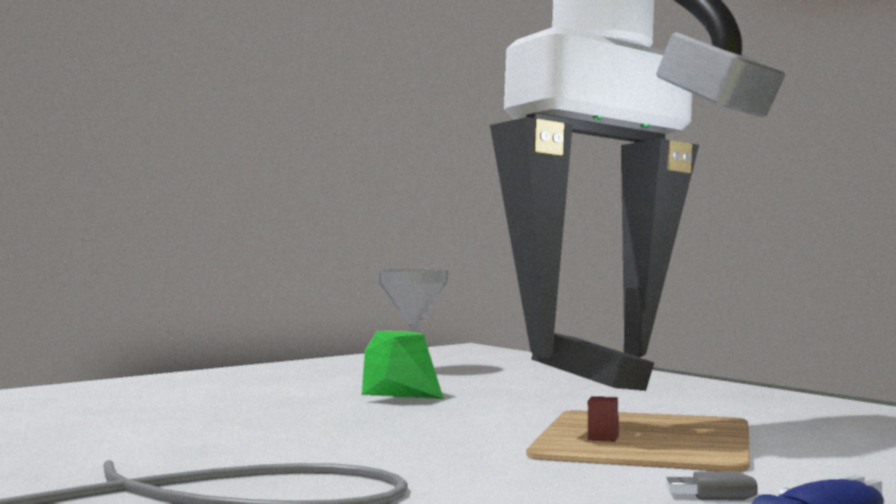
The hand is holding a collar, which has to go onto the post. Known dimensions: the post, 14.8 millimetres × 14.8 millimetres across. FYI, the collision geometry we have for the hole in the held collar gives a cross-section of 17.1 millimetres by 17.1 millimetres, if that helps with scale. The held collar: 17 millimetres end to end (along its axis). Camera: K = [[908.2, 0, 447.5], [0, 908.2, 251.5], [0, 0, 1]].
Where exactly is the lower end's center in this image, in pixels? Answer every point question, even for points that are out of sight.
[589, 375]

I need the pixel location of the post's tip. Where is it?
[603, 398]

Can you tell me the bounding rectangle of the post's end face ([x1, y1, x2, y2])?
[587, 395, 618, 401]

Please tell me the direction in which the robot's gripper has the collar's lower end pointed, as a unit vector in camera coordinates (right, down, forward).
[-0.28, 0.96, -0.01]

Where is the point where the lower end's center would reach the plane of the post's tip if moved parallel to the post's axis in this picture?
[589, 396]

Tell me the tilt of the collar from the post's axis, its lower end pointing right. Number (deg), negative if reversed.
-17

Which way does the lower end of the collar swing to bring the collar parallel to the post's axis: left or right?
Right

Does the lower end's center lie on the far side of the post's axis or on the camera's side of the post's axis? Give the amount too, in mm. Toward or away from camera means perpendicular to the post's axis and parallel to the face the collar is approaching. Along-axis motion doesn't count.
Hard to tell from this view: somewhere between 6 mm to the camera's side and 7 mm to the far side. A closer look or another angle would help.

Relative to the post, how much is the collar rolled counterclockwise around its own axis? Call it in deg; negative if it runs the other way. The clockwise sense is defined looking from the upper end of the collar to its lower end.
-15

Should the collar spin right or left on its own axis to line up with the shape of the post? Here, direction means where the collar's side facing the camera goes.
Right

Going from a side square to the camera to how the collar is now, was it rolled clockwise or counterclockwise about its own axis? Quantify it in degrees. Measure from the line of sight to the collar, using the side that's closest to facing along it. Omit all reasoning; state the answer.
Clockwise, 22°

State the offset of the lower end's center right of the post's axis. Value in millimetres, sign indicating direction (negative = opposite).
-7

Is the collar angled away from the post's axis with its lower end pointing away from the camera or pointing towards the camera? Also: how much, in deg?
Towards, 4°

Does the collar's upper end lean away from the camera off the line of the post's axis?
Yes

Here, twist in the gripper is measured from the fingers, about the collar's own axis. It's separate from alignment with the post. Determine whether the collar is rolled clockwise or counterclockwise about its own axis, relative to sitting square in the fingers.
Counterclockwise

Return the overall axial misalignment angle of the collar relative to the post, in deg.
17°
